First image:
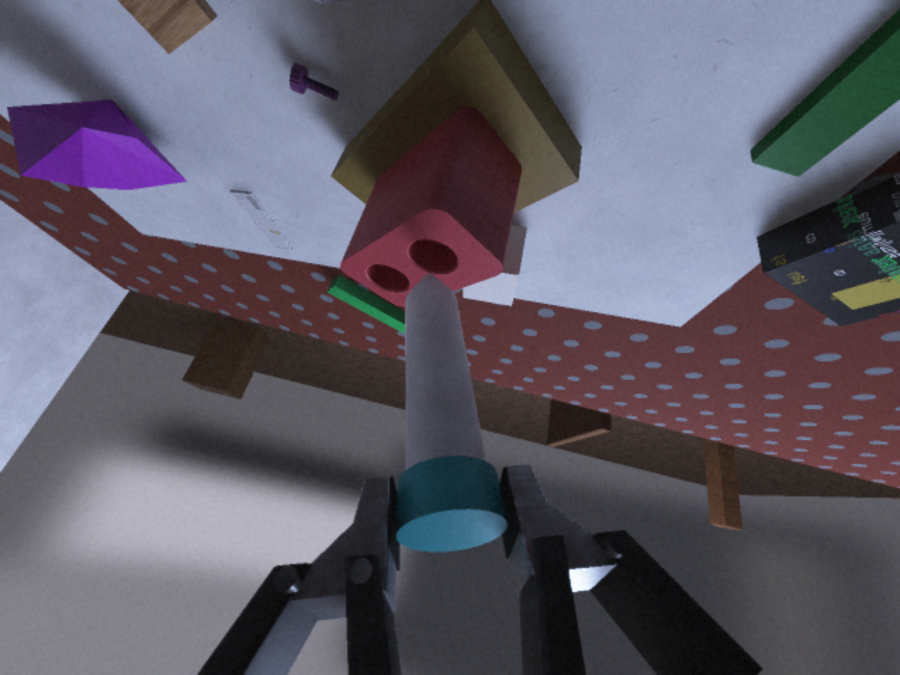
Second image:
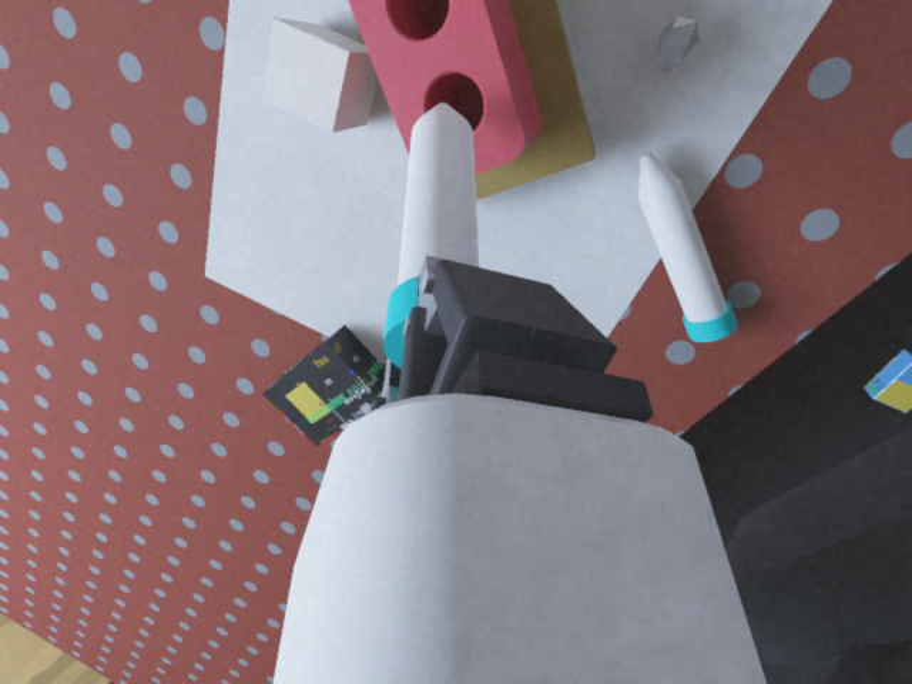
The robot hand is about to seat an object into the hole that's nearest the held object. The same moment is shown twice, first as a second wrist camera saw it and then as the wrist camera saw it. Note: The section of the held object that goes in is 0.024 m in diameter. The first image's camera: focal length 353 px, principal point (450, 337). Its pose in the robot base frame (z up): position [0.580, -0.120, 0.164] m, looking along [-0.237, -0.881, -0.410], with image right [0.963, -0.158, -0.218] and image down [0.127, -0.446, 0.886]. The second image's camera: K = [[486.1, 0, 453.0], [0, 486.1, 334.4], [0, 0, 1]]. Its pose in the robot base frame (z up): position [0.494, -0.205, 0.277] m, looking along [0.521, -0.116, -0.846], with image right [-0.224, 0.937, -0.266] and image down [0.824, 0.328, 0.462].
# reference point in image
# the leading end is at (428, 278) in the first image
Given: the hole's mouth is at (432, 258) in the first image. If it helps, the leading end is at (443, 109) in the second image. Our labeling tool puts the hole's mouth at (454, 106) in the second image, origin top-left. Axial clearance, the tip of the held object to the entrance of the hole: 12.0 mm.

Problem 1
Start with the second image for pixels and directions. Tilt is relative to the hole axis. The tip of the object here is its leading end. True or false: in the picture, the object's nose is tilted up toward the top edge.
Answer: True

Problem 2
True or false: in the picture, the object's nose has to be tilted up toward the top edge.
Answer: False

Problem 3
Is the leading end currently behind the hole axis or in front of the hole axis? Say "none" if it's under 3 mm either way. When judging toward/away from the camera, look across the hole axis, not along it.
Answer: none

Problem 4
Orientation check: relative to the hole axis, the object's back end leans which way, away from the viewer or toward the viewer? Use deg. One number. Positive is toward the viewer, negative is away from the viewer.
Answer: 9.1

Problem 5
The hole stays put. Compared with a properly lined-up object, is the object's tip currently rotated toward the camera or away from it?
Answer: The tip is rotated 9.1° away from the camera.

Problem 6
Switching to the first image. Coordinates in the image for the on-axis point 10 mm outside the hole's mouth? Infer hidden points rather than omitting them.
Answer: (427, 273)

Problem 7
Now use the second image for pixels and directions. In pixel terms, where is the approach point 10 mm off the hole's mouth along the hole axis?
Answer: (447, 108)

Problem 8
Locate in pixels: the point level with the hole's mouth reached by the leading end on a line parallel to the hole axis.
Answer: (451, 108)

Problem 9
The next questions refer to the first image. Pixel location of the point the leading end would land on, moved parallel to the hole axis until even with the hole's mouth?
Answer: (434, 259)
